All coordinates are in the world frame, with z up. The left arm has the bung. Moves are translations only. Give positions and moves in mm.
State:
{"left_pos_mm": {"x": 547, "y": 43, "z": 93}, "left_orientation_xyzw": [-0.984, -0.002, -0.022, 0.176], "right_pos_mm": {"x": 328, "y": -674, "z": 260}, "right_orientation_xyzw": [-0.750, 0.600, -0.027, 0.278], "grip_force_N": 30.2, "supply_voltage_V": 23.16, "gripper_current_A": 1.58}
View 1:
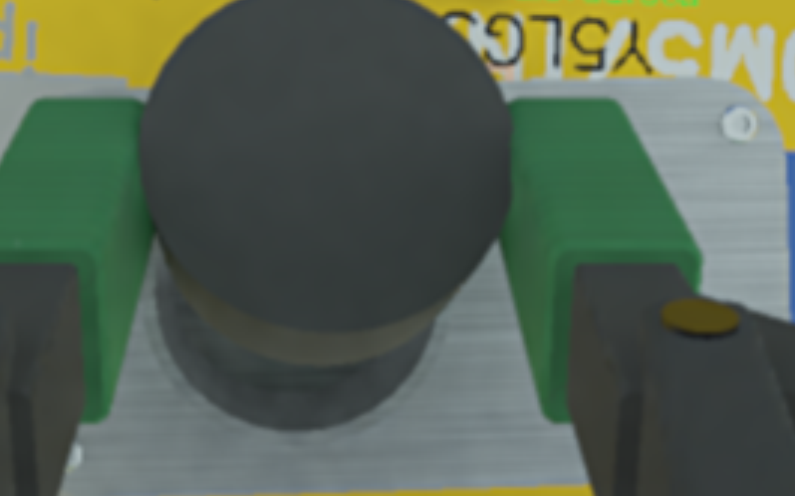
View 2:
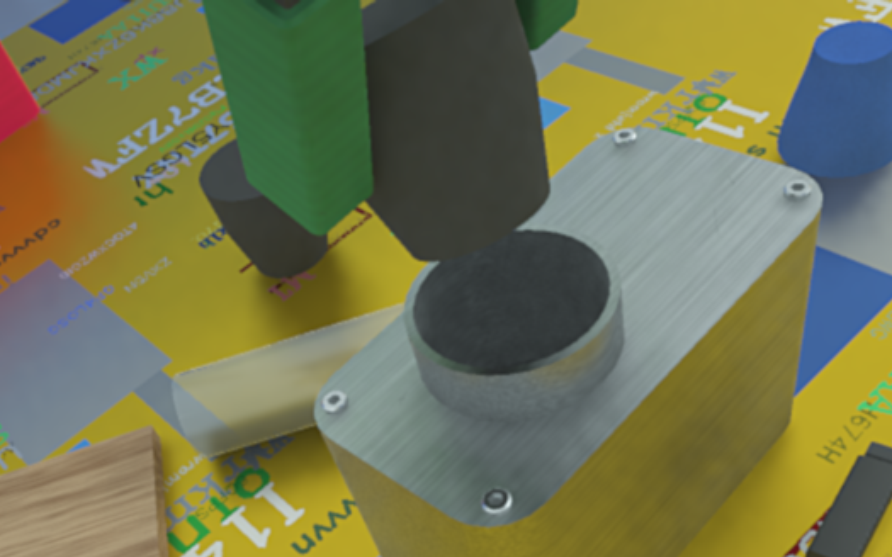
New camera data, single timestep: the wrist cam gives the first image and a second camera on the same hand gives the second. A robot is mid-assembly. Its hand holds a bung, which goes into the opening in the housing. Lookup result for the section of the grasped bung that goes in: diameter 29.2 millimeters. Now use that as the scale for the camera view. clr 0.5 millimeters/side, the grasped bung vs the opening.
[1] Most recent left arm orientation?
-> [-0.984, -0.002, -0.022, 0.176]
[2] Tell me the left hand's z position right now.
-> 93
